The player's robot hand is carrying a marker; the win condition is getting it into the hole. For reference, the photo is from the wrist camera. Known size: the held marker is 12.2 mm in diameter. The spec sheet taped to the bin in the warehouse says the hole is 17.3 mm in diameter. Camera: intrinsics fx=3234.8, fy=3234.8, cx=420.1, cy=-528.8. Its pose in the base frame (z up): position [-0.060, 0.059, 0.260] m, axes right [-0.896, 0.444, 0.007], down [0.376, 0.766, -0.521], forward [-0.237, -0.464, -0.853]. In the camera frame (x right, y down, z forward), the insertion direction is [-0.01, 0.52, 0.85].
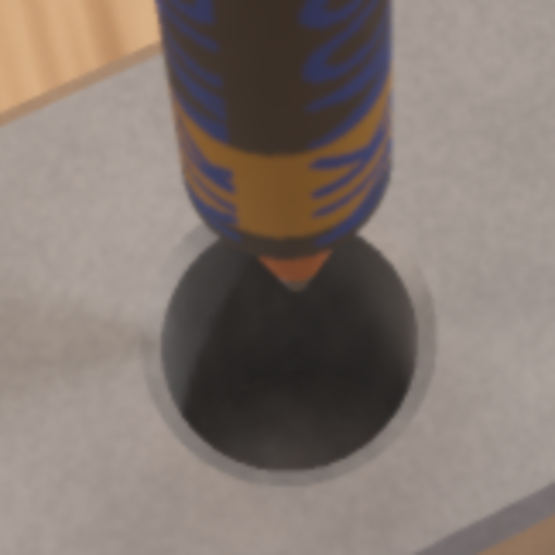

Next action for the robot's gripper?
It's lined up and straight, so slide it straight in.

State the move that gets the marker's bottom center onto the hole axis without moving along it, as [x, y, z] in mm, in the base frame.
[0.7, -0.4, 0.0]

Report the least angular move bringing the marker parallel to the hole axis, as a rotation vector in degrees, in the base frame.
[0, 0, 0]

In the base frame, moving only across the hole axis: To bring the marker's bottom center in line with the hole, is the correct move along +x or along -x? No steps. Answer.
+x

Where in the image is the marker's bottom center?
[296, 281]

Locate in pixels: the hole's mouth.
[289, 335]

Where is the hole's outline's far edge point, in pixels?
[278, 211]

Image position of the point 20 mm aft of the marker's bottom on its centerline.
[288, 174]

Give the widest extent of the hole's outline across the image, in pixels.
260

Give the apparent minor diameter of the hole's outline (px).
253

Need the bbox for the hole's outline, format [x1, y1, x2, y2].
[159, 210, 417, 466]

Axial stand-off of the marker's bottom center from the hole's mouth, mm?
12 mm

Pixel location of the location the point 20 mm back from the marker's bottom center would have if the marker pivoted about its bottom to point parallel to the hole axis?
[288, 176]

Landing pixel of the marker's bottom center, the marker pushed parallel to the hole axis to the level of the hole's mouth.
[301, 336]
